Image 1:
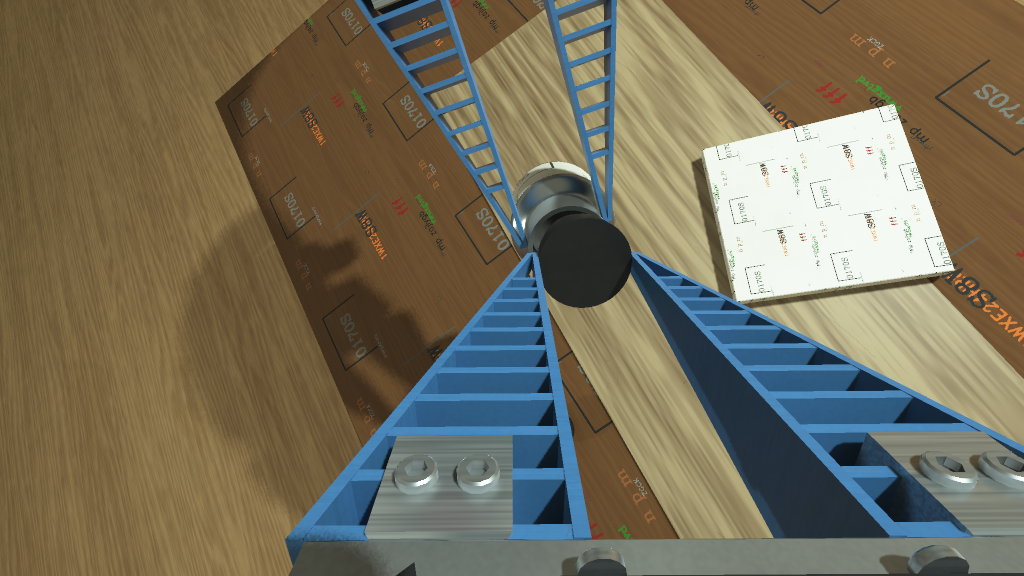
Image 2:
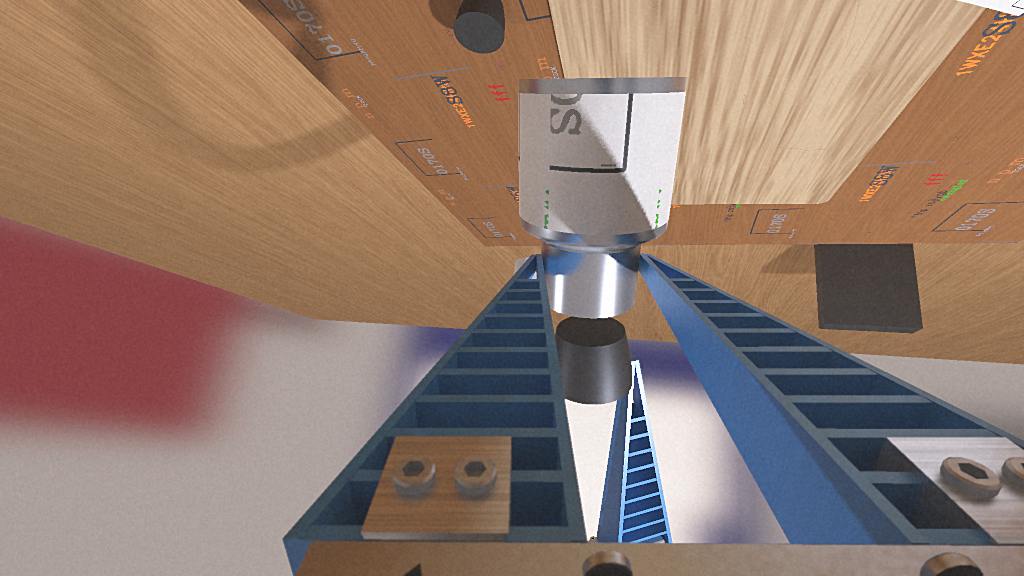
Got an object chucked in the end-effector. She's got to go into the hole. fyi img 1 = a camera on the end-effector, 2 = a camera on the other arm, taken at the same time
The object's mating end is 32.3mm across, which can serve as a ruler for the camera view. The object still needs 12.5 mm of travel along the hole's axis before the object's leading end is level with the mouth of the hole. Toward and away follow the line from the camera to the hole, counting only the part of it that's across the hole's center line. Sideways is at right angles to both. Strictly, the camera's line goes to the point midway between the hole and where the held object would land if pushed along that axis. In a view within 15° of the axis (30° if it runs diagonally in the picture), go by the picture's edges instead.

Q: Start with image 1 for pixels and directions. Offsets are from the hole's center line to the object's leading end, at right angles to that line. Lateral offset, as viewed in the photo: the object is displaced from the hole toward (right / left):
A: Right
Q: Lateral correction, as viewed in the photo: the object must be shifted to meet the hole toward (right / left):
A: Left
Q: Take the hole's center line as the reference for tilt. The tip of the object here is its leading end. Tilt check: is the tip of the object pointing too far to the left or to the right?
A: left
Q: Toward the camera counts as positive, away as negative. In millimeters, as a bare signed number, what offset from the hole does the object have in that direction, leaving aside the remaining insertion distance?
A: 4
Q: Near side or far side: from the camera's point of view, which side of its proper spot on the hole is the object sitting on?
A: Near side
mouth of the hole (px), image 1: (570, 247)
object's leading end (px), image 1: (574, 246)
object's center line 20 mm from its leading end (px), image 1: (583, 261)
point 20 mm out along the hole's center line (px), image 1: (575, 262)
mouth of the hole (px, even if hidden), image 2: (586, 296)
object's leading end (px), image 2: (590, 329)
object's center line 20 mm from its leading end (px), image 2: (590, 371)
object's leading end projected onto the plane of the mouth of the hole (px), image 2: (592, 300)
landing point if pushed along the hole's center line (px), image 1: (570, 237)
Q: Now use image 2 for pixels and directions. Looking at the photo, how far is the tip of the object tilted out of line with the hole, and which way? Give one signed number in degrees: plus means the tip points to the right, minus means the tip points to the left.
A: -3°
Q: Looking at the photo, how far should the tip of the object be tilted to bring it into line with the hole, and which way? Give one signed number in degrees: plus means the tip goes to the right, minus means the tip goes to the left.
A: 3°
